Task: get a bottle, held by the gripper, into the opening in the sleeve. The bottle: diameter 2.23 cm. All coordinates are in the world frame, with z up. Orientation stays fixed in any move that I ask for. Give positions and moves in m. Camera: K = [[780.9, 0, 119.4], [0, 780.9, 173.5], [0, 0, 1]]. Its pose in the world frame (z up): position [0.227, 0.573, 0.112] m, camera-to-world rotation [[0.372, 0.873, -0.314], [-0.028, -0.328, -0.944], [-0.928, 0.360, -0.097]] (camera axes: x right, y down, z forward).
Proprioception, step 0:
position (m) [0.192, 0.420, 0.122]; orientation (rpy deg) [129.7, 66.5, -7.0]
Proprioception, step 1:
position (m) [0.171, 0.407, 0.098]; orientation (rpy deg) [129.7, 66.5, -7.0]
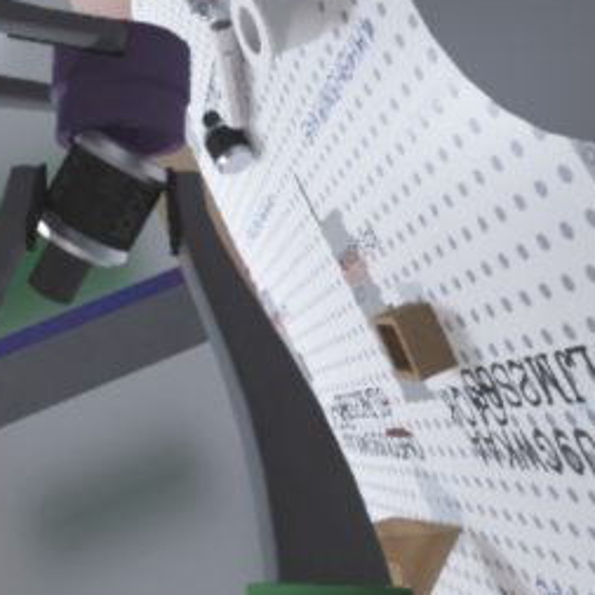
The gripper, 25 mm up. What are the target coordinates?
[0.171, 0.407, 0.123]
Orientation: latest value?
[129.7, 66.5, -7.0]
